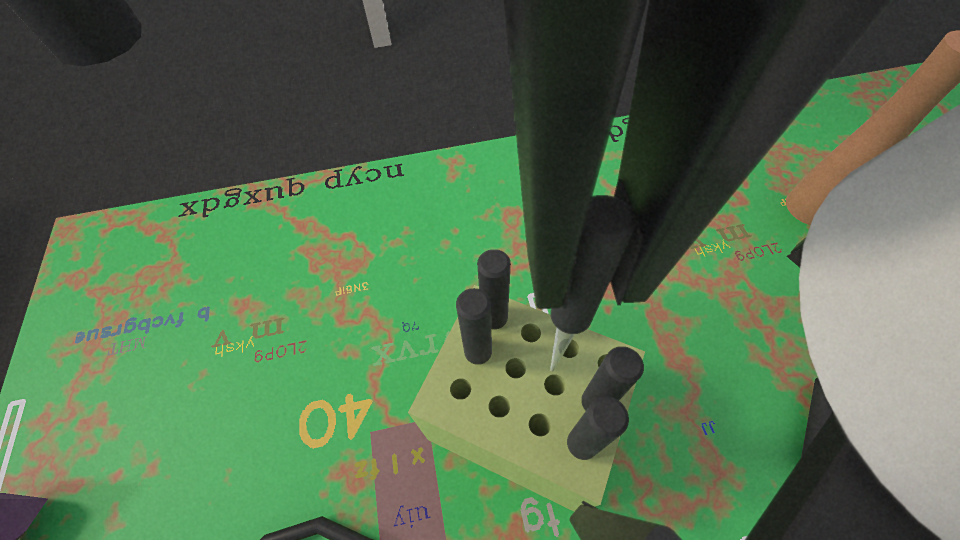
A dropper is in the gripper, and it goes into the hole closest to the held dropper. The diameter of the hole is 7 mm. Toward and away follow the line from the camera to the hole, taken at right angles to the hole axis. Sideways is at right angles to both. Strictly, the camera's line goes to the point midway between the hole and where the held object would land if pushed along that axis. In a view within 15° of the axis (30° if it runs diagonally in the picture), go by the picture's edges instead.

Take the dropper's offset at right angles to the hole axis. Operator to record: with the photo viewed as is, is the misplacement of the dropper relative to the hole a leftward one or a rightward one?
Leftward
